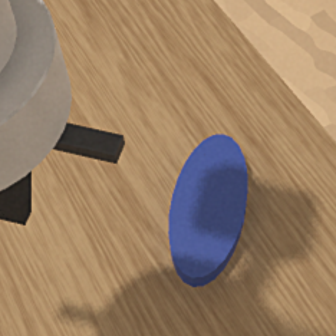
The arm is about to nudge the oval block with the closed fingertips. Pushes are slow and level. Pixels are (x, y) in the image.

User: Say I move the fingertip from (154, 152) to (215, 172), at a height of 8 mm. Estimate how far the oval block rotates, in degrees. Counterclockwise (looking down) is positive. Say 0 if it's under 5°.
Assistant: -25
